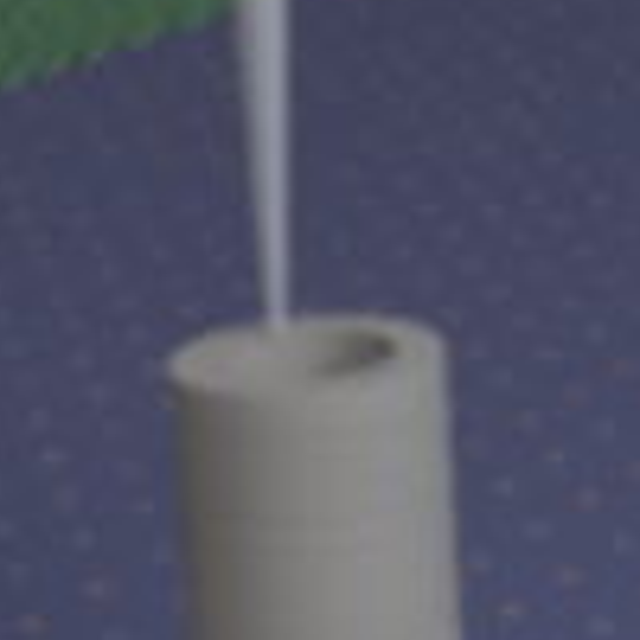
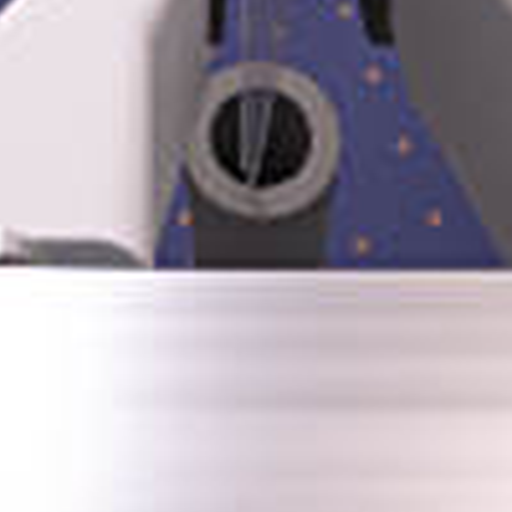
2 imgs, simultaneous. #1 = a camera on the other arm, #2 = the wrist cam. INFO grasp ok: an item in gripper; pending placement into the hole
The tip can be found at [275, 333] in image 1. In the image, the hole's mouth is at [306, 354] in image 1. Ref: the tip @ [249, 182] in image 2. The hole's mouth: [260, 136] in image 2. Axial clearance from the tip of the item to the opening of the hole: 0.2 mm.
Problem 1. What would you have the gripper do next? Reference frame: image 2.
Swing the item's back end 2° left and 5° toward the camera, pivoting on its tip. Shift the item 5.7 mm away from the camera. Then slide it straight in.
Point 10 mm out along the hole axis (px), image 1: [298, 218]
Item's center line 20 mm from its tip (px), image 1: [262, 70]
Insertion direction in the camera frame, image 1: [0.04, 0.99, 0.14]
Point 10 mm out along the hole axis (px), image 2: [260, 103]
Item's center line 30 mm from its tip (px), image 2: [262, 55]
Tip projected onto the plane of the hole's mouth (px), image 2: [249, 182]
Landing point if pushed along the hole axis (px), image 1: [276, 335]
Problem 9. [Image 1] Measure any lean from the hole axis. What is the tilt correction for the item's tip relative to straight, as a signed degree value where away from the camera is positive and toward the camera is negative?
-5°
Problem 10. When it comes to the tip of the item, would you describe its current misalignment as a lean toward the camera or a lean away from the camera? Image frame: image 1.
Away
